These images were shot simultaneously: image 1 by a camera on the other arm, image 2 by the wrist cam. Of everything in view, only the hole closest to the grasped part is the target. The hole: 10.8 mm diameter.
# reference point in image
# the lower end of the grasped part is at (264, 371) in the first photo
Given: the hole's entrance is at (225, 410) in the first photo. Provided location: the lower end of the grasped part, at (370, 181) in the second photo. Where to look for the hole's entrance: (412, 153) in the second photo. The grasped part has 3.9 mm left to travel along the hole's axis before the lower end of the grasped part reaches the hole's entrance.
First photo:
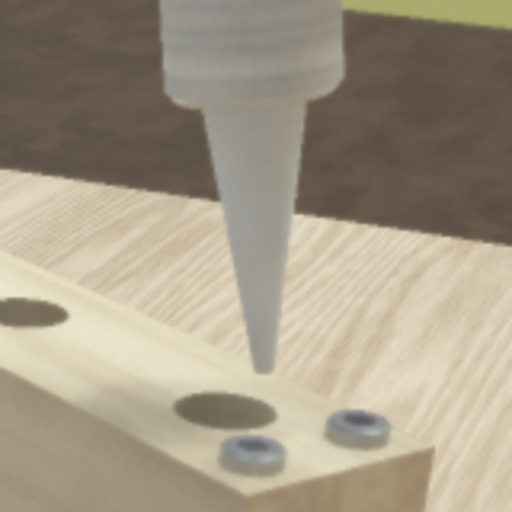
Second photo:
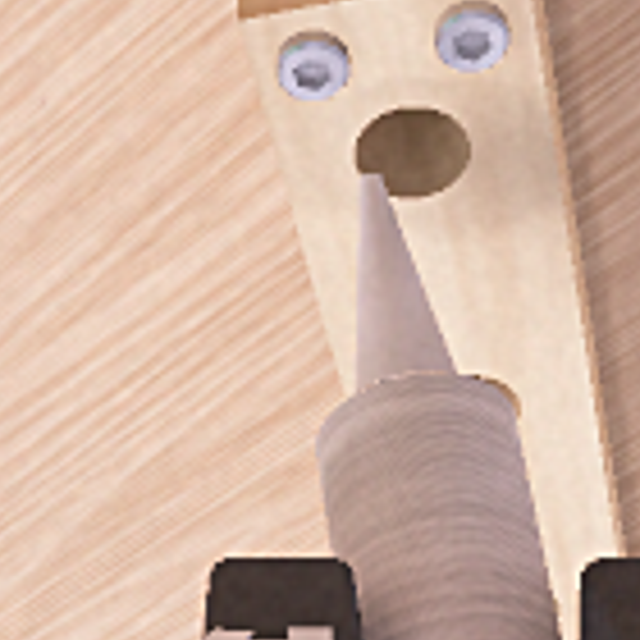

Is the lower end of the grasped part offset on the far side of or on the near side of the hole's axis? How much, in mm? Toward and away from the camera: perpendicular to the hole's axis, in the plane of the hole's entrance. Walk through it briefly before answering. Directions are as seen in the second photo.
The second photo: tip at (370, 181), hole at (412, 153)
The first photo: tip at (264, 371), hole at (225, 410)
Let g be the gap along the axis, d the offset away from the second photo's camera, and s the offset to the right in the second photo
s ≈ -3.9 mm
In the second photo it looks 2.1 mm out along the axis: 0.65 g + 0.76 d + 0.01 s = 2.1
In the first photo it looks 4.3 mm out along the axis: 0.94 g + 0.29 d - 0.2 s = 4.3
Solving: g = 3.9 mm, d = -0.5 mm
Answer: near side, 0.5 mm
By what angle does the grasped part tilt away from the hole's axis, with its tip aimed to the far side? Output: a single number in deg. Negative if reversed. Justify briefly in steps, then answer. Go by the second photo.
Tip at (370, 181)
30 mm back along its center line: (417, 448)
If it were straight, that would be at (380, 425)
The difference has a component of 28.8 px to the far side
At about 8.17 px/mm, that's 28.8 / 8.17 = 3.5 mm
Its tail end leans asin(3.5 / 30) = 7° that way, so its tip points to the near side
Answer: -7
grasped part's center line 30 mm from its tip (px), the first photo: (253, 70)
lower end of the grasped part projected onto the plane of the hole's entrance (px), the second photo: (369, 152)
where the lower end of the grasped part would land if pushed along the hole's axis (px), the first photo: (259, 407)
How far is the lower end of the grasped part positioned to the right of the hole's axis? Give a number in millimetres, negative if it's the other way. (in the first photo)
+3.5
